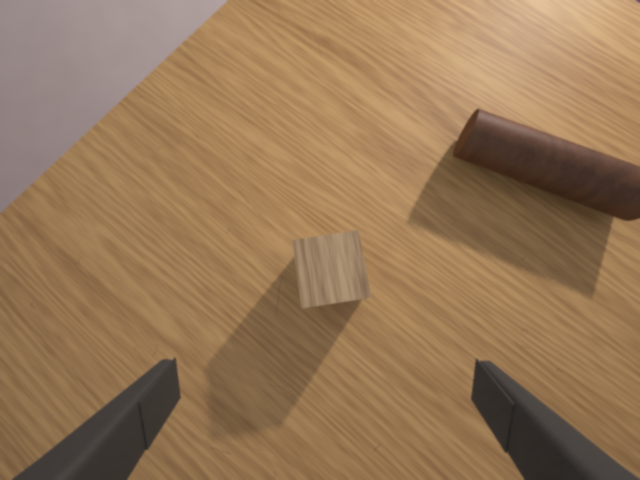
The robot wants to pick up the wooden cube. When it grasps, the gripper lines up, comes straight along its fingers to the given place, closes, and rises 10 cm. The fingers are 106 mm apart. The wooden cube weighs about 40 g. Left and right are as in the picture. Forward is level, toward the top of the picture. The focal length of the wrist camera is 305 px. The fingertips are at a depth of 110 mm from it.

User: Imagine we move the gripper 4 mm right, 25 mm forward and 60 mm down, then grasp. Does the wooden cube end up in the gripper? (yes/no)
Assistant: no

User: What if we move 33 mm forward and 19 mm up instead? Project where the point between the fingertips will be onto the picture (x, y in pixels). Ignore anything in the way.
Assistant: (324, 280)

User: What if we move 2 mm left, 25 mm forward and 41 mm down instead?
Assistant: (320, 306)

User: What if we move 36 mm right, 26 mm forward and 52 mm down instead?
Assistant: (389, 305)

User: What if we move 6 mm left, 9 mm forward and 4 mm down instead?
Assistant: (307, 351)

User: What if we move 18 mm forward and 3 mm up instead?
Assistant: (324, 328)

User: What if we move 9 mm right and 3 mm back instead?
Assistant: (349, 386)
